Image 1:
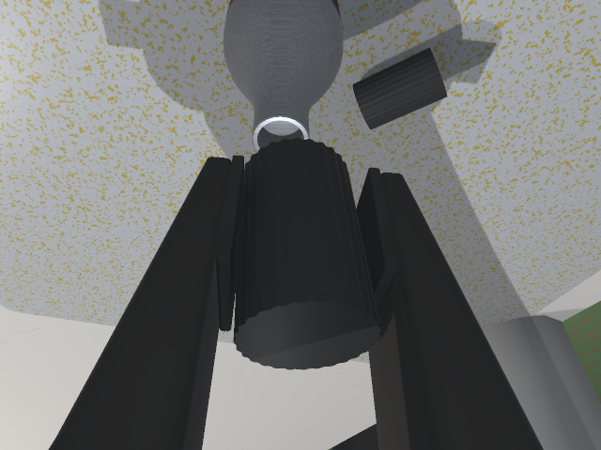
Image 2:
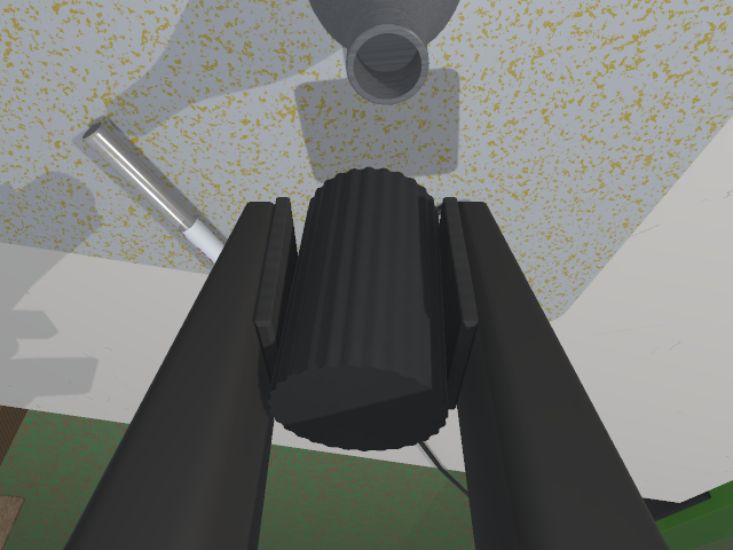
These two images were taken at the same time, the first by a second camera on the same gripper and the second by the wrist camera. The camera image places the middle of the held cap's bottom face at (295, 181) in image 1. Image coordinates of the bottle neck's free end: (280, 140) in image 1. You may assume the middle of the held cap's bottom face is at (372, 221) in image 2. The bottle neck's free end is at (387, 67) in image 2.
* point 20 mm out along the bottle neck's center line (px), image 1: (278, 205)
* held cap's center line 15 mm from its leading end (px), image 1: (300, 253)
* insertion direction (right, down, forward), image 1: [-0.01, -0.75, 0.67]
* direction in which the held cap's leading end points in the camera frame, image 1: [-0.06, -0.75, 0.66]
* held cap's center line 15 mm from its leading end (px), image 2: (365, 308)
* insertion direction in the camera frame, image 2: [0.01, -0.74, 0.67]
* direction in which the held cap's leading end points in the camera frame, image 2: [0.06, -0.74, 0.67]
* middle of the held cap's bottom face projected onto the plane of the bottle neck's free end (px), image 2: (373, 124)
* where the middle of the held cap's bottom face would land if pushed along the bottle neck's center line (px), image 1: (294, 102)

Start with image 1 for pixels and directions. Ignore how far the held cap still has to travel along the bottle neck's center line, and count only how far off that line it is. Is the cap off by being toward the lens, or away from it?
Toward the lens, 9.5 mm.

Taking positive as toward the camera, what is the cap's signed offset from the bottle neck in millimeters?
+9.5 mm

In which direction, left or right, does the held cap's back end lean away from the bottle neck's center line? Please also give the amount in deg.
3° right

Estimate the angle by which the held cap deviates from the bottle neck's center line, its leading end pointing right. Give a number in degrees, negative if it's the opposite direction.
-3

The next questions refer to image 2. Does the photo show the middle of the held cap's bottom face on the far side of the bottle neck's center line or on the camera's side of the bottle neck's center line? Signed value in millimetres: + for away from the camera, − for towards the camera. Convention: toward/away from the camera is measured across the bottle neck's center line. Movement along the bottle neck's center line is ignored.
9.7

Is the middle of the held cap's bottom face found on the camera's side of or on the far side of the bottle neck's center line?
far side

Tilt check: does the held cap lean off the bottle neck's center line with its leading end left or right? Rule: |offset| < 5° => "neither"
neither
